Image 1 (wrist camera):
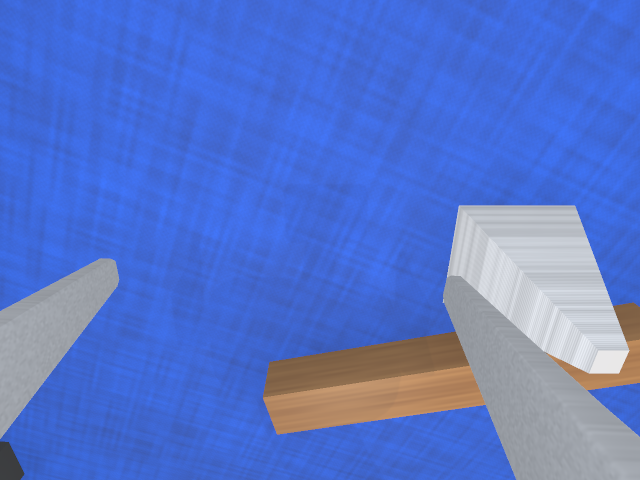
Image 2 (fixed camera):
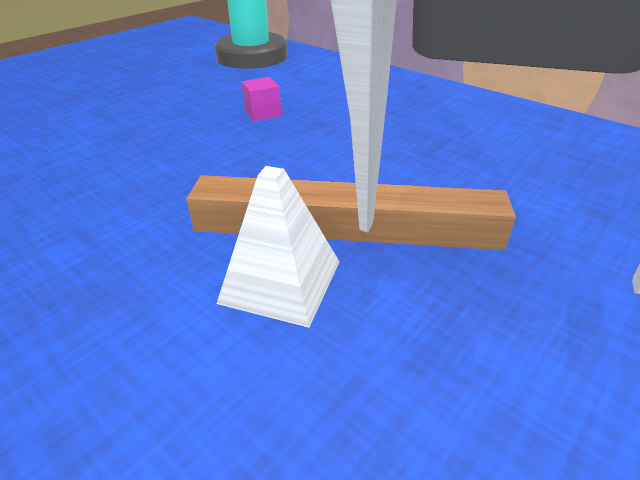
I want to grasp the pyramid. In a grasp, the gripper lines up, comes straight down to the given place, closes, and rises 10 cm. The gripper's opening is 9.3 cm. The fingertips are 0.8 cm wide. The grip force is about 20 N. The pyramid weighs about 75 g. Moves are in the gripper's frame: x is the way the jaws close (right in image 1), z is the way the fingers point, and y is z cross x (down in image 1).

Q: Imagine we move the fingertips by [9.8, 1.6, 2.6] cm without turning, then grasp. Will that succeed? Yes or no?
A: Yes

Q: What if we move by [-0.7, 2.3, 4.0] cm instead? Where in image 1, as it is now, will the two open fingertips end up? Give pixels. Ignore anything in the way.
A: [161, 271] and [388, 282]

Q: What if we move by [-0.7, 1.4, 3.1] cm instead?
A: [148, 262] and [395, 274]

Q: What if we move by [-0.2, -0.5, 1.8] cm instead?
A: [136, 227] and [423, 242]

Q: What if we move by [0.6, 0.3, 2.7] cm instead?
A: [176, 239] and [437, 252]

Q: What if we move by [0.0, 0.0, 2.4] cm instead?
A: [153, 235] and [423, 249]

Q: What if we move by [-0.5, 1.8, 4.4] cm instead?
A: [168, 255] and [393, 266]
